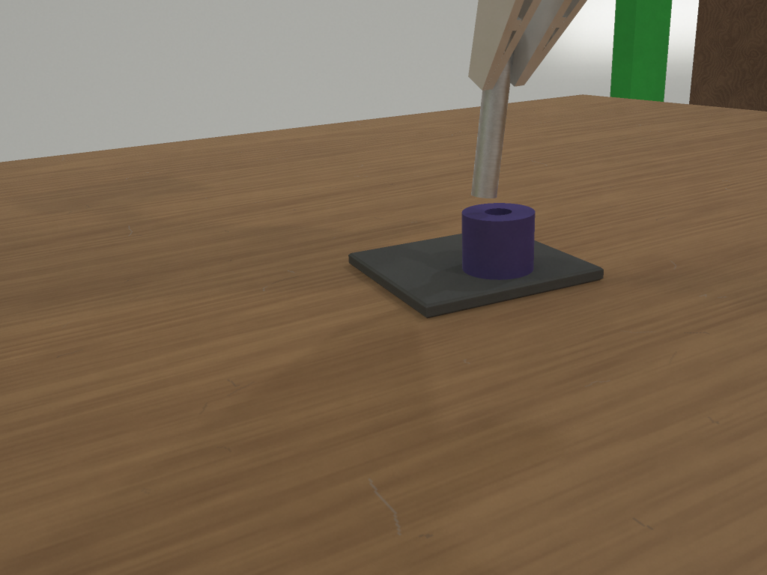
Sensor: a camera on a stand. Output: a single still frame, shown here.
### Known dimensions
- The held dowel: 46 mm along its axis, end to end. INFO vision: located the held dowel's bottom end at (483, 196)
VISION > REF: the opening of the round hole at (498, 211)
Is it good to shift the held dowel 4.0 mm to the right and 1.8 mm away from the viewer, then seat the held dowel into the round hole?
Not yet. Swing the held dowel's back end 6 degrees to the left and 4 degrees toward the viewer, pivoting on its tip. Then make that move, and guide it straight in.

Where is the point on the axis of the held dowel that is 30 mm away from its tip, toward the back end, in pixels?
(496, 83)

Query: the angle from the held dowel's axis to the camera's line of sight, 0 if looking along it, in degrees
81 degrees

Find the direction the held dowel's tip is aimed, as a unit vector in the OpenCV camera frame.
[-0.07, 0.96, 0.29]

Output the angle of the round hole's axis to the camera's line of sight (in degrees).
76 degrees

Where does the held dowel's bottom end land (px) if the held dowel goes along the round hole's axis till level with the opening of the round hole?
(483, 213)
